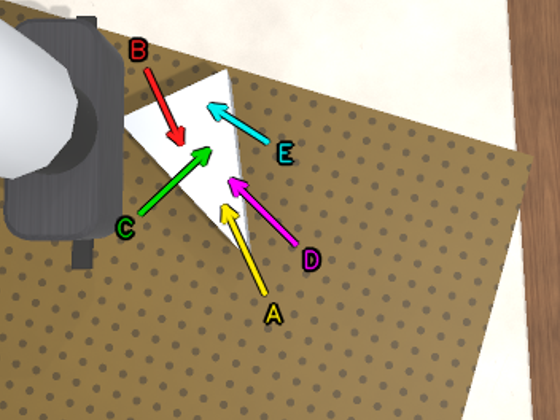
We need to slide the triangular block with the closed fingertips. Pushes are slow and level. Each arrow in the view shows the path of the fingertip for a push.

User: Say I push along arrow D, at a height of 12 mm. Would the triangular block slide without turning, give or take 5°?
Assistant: No.
